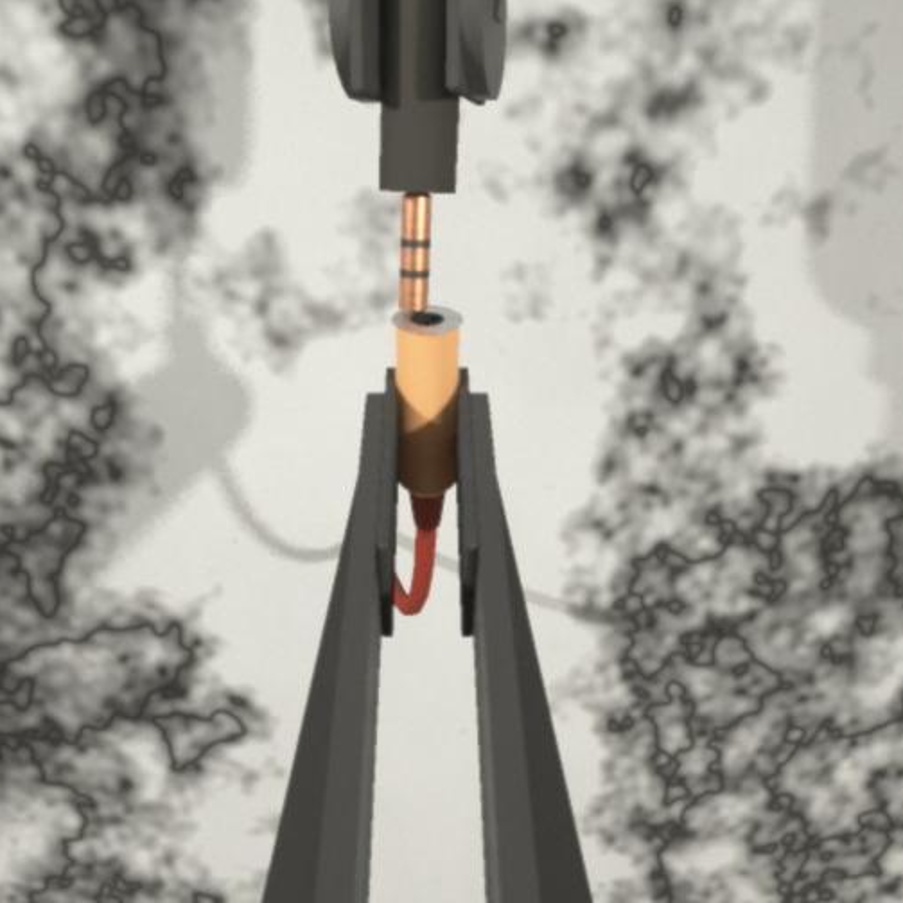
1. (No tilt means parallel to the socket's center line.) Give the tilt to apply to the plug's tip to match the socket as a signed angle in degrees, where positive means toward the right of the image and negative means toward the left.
+2°
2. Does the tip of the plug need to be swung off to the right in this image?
Yes.
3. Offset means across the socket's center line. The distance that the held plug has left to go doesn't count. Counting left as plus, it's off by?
1.7 mm
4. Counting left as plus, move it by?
-1.7 mm
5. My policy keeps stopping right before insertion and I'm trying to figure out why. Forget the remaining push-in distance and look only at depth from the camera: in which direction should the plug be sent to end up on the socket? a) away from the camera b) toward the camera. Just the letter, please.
b
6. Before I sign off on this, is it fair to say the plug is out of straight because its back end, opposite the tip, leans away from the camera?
Yes
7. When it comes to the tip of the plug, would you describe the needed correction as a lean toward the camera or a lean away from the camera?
Away
